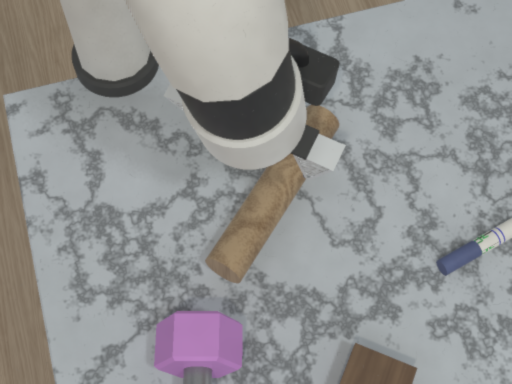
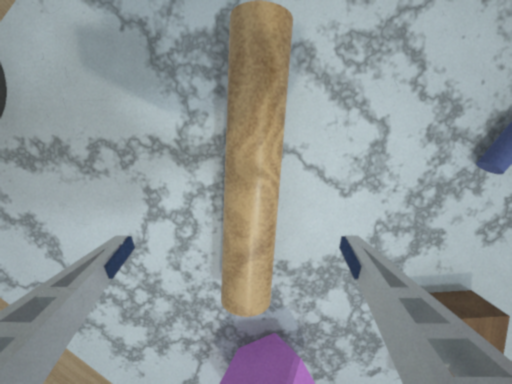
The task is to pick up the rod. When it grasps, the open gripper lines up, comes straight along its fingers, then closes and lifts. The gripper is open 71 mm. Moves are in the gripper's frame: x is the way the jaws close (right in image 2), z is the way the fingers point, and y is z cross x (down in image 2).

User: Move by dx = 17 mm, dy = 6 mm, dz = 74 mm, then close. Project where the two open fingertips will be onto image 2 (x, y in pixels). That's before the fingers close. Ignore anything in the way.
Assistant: (217, 176) and (327, 176)

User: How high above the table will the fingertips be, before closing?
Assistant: 27 mm

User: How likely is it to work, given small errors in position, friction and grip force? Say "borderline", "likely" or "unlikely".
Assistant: borderline

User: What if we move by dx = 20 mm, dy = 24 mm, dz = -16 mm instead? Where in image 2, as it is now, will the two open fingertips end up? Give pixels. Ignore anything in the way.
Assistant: (188, 332) and (405, 333)

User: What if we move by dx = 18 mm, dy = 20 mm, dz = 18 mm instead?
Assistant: (203, 250) and (360, 250)

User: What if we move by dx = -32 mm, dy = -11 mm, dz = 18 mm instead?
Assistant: (68, 191) and (247, 191)

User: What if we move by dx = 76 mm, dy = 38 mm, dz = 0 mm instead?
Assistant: (336, 314) and (509, 314)
